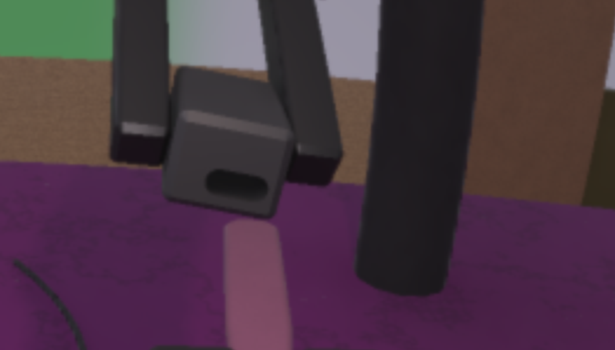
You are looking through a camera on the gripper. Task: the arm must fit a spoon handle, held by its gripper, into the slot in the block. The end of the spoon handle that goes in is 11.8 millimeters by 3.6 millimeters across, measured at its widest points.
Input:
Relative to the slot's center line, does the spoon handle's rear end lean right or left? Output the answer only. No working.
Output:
Left

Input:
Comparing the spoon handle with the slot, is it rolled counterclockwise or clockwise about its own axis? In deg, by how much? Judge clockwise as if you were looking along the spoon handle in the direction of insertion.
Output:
Counterclockwise, 9°

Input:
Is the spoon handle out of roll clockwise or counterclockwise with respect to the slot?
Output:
Counterclockwise

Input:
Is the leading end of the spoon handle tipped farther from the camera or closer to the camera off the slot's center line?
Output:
Farther

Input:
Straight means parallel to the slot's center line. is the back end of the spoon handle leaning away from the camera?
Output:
no

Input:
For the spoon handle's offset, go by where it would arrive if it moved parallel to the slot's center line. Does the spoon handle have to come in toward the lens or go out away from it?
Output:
in

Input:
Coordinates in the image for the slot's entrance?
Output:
(236, 185)

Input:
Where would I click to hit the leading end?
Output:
(250, 224)

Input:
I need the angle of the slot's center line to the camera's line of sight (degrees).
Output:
22°

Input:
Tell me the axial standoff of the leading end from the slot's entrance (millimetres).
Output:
12.4 mm

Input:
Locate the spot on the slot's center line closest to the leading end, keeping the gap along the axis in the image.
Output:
(240, 206)

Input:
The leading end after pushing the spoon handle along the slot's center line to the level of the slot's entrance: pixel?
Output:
(246, 203)

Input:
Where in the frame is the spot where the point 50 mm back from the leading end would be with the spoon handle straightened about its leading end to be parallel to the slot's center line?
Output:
(272, 339)
